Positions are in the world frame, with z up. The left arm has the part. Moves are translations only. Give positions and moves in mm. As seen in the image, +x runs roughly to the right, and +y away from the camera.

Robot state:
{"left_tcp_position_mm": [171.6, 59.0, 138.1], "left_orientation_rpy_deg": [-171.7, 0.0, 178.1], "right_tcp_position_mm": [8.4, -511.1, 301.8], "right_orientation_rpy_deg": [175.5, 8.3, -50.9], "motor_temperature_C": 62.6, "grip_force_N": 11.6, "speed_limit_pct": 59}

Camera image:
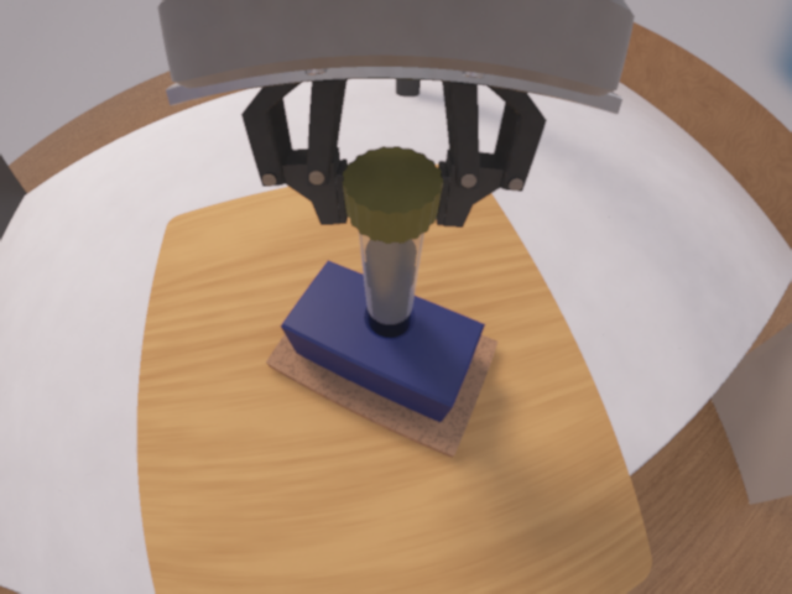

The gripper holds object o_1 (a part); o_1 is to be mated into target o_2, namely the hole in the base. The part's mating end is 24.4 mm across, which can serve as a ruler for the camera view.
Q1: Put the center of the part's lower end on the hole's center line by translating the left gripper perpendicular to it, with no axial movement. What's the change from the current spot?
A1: [0.0, 0.0, 0.0]
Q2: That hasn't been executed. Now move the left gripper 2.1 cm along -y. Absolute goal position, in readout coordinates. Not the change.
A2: [171.6, 38.0, 138.1]
